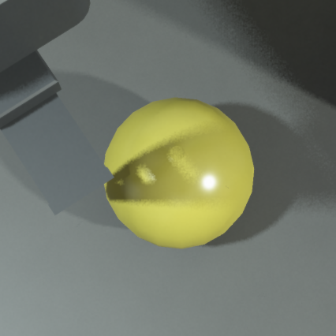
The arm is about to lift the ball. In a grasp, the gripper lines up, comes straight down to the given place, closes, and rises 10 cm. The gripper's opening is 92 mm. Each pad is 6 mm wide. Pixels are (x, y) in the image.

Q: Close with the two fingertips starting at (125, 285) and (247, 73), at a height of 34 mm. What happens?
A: It's held firmly, and lifts cleanly.
